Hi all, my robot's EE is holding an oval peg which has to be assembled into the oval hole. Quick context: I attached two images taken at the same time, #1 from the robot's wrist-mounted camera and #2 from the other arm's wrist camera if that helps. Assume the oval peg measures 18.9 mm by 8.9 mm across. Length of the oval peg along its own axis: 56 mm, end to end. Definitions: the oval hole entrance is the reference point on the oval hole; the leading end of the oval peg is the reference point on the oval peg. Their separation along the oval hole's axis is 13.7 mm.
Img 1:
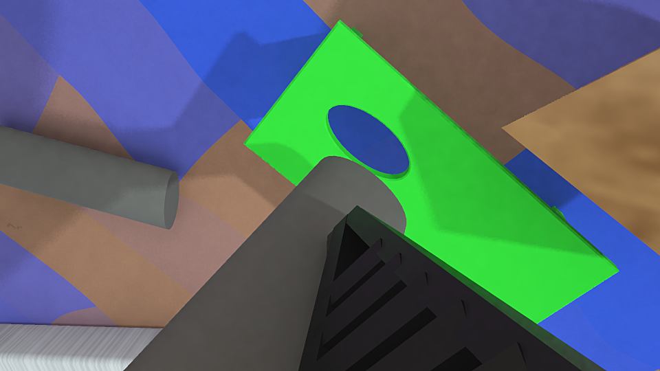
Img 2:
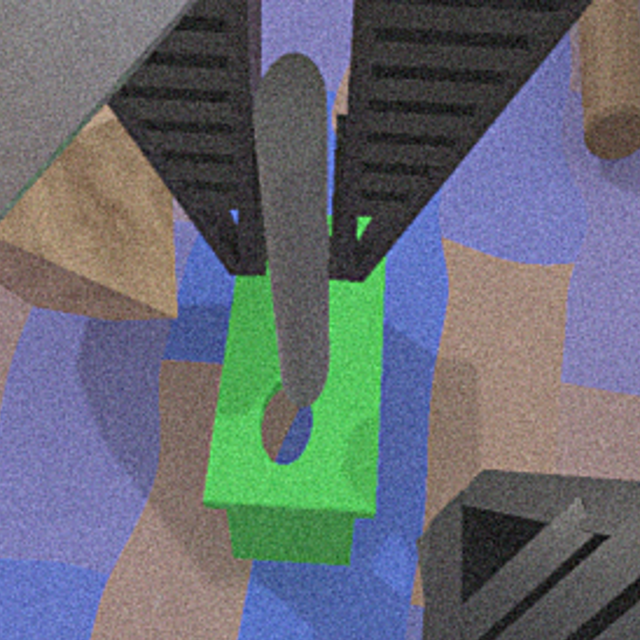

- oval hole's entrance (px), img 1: [367, 143]
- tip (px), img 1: [362, 196]
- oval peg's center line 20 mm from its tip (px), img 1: [334, 248]
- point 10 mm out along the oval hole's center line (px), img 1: [361, 163]
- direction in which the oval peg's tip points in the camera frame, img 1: [0.25, -0.33, 0.91]
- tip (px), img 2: [305, 361]
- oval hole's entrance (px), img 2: [286, 420]
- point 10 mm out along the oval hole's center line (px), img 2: [286, 387]
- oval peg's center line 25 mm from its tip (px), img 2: [299, 271]
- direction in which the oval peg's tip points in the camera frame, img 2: [0.02, 0.35, 0.94]
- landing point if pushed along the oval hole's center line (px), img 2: [304, 407]
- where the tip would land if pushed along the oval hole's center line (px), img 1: [369, 165]
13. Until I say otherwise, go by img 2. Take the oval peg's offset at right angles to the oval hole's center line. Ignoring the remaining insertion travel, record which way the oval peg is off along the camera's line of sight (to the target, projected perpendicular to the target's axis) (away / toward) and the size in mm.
Away, 3.1 mm
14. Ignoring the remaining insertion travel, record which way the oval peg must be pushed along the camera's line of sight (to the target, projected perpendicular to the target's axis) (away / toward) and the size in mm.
Toward, 3.1 mm
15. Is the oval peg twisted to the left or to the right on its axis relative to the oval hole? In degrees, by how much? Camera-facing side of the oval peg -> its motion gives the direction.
right, 1 deg
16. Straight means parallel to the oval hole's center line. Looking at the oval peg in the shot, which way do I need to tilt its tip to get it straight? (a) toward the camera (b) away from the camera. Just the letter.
a
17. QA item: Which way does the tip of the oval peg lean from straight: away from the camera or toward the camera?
The tip leans 7° away from the camera.
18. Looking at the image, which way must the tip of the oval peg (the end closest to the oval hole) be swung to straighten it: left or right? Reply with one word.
left
